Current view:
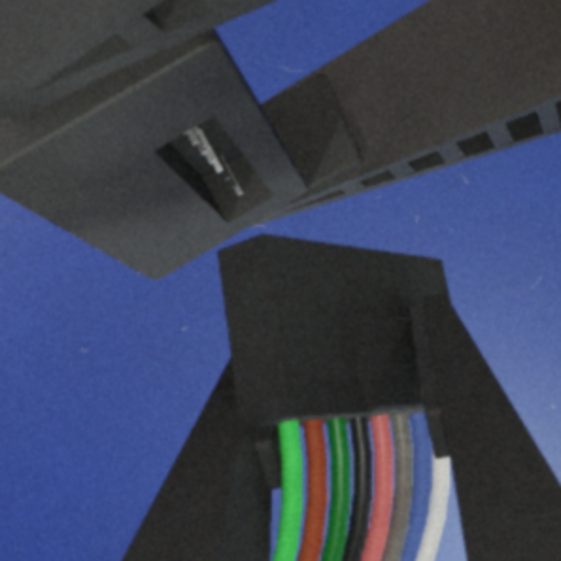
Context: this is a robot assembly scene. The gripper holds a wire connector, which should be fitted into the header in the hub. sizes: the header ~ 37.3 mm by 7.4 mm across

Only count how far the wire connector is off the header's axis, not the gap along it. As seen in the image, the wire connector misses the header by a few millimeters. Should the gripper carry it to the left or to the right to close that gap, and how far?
To the left, 7.7 mm
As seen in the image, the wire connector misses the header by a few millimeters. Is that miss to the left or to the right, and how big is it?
To the right, 7.7 mm
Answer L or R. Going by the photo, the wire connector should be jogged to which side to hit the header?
L
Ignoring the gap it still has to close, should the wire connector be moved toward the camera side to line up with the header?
Yes
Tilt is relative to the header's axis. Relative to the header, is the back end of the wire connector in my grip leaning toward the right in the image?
No
